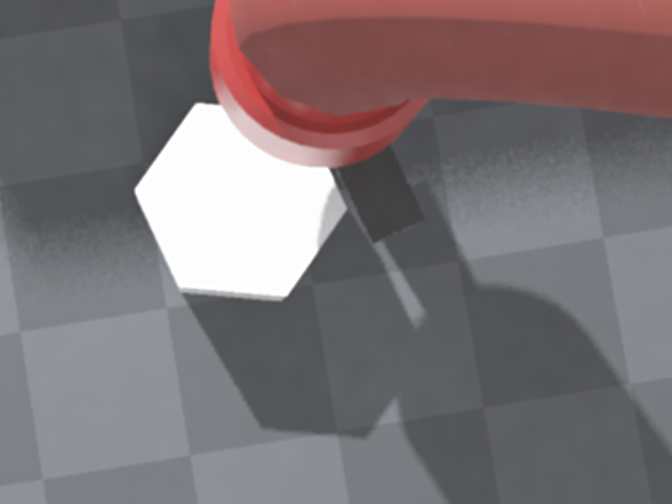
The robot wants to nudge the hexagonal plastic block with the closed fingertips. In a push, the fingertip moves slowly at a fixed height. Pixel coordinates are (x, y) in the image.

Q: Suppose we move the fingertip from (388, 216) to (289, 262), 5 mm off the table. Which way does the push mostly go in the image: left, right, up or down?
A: left

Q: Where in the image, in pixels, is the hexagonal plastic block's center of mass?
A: (239, 204)

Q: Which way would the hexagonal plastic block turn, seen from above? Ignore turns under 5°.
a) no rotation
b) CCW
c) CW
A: c
